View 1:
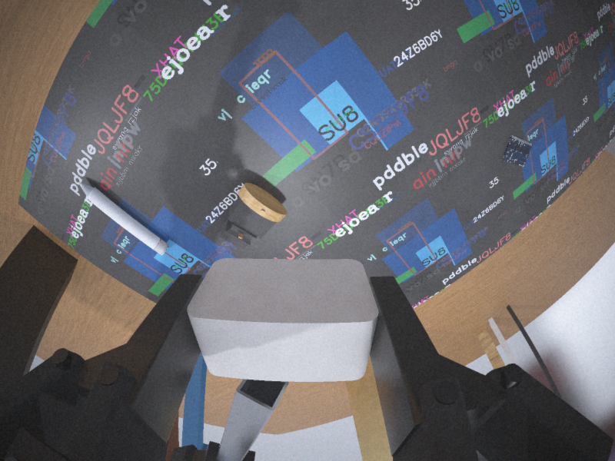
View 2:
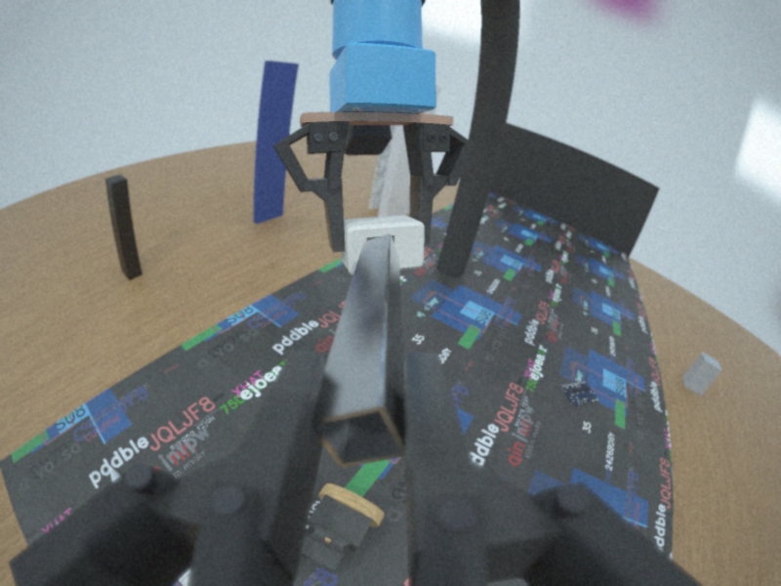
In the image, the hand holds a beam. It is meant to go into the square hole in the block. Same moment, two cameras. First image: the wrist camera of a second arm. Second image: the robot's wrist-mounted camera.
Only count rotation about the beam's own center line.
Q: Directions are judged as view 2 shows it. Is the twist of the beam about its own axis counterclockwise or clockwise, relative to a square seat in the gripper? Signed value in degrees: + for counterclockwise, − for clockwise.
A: +19
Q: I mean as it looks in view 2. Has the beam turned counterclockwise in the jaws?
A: yes
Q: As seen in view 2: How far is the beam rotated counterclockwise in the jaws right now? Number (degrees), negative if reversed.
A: +19
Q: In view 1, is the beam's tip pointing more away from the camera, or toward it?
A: toward
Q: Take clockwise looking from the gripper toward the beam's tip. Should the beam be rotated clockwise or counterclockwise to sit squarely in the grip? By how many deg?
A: clockwise, 19 degrees
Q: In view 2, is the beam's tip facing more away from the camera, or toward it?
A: away
